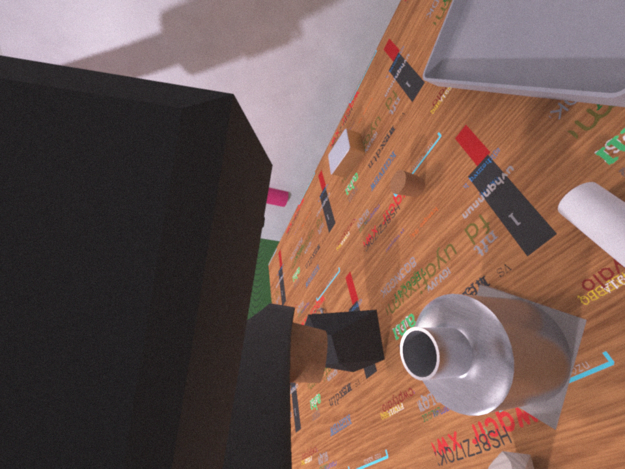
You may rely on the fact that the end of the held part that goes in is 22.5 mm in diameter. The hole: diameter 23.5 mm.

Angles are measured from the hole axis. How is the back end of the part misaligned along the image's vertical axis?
Tilted up

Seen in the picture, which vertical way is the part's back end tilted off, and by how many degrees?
Up, 10°

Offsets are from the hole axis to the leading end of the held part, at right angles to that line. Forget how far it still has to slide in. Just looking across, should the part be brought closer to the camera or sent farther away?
farther away

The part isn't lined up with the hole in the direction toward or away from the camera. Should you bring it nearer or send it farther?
Farther

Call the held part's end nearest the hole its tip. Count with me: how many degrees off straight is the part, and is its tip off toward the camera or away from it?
21 degrees, toward the camera.

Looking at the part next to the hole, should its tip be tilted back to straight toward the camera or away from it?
Its tip should be tilted back away from the camera.
